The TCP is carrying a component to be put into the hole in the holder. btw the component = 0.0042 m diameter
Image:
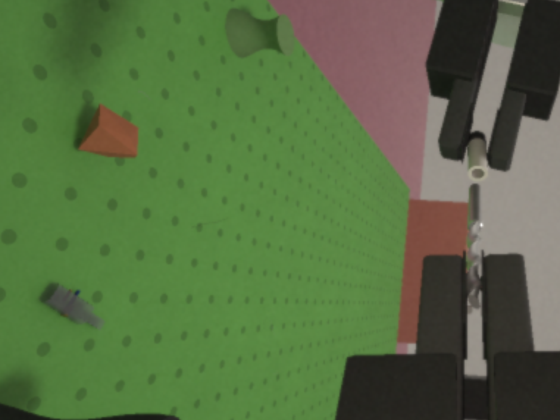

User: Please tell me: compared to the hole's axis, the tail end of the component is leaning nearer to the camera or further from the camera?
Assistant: Nearer
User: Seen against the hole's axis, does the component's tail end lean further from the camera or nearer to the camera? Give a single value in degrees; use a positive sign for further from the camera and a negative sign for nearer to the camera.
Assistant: -19.1
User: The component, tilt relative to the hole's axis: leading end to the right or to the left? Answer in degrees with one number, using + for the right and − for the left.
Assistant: 0.6
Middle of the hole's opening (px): (477, 173)
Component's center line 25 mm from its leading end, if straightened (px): (476, 245)
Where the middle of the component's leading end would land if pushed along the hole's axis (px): (474, 152)
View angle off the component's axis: 20.8°
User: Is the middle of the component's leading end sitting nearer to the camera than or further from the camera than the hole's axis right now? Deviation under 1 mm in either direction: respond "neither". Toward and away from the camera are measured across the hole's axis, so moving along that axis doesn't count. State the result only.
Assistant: Nearer
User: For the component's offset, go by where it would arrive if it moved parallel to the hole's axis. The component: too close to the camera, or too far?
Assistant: Too close
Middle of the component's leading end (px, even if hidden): (475, 189)
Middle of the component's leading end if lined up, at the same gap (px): (478, 210)
